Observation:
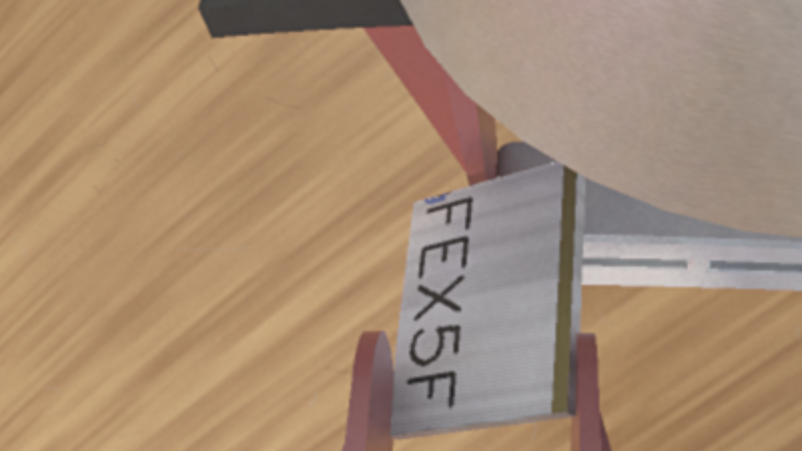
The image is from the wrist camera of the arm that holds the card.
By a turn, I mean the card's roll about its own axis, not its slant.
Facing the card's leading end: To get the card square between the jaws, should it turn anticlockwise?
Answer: yes

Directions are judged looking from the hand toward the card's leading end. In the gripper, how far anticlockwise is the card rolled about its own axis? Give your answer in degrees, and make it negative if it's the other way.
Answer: 30

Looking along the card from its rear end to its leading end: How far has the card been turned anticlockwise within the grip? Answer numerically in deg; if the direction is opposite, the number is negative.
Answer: 30
